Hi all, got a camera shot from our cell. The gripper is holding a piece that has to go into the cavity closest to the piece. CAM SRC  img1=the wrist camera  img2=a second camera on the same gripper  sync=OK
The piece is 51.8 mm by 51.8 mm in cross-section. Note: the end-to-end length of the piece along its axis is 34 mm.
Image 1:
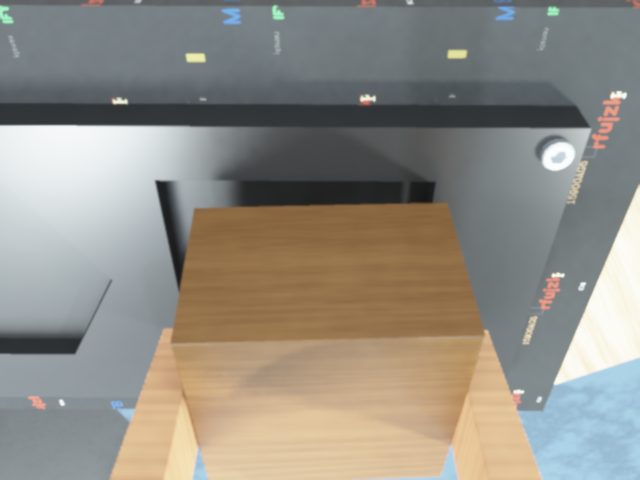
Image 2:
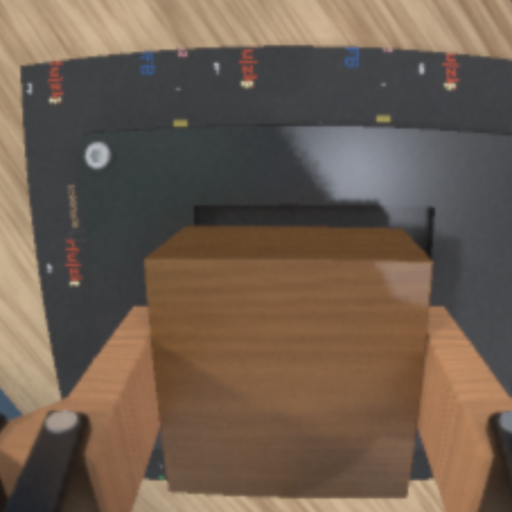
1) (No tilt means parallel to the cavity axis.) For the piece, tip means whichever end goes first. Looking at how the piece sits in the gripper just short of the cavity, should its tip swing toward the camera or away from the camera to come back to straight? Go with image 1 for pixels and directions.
Its tip should swing 3.0° away from the camera.
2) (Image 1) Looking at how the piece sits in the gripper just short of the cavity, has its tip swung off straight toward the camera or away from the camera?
Its tip has swung 3.0° toward the camera.
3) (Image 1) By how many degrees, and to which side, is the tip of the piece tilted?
2.3° to the left
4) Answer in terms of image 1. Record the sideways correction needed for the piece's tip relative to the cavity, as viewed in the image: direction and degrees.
Right, 2.3°
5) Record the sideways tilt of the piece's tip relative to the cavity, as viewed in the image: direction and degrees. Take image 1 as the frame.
Left, 2.3°
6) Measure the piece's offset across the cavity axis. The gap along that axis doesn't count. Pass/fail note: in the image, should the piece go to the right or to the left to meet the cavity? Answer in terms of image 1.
To the left
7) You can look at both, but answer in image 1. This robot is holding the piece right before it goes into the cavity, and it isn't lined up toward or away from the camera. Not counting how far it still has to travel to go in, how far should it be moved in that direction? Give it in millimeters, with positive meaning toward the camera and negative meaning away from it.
-1.5 mm
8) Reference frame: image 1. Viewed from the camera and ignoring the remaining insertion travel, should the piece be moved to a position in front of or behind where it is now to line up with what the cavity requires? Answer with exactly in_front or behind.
behind
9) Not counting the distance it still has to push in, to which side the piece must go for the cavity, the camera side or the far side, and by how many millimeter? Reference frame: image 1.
To the far side, 1.5 mm.
